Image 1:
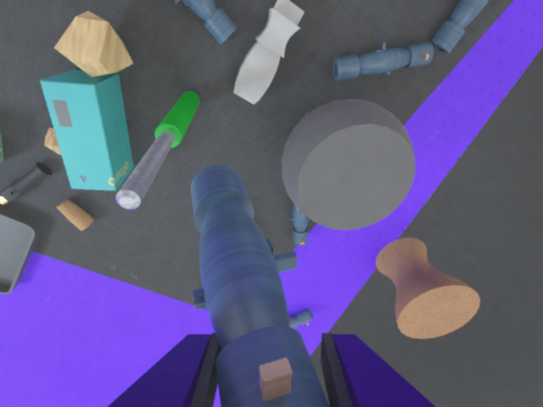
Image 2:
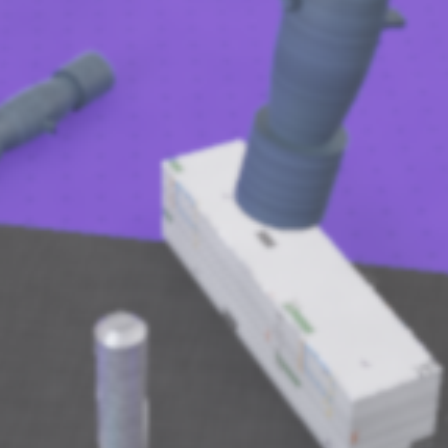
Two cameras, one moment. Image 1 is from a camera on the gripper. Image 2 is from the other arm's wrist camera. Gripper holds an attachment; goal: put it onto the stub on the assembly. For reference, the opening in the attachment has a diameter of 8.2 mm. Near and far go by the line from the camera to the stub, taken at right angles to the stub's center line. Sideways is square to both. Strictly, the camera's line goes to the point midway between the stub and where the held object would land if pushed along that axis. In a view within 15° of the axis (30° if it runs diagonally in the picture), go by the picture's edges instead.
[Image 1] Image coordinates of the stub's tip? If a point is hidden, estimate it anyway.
[126, 202]

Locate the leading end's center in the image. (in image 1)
[217, 187]

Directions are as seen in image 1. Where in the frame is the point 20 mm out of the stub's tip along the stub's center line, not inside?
[101, 241]

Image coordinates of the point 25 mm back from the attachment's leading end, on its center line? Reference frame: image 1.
[231, 243]

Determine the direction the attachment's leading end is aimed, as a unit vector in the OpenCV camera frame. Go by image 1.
[-0.28, -0.55, 0.79]

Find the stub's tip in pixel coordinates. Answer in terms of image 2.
[120, 322]

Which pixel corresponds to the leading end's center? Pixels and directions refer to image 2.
[279, 204]

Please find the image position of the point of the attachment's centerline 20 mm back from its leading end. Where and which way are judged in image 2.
[309, 100]

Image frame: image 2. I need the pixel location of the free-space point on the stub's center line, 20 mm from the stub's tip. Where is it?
[118, 219]

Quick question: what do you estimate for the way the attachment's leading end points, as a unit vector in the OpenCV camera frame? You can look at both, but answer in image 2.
[-0.24, 0.81, 0.53]

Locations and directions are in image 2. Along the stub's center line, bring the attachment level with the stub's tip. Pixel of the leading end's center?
[277, 241]

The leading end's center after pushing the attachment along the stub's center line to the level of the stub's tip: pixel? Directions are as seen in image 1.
[219, 176]

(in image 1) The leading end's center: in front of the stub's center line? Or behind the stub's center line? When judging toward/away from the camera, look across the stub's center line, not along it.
in front

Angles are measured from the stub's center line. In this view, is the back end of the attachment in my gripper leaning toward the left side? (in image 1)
No

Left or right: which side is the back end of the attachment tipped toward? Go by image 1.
Right
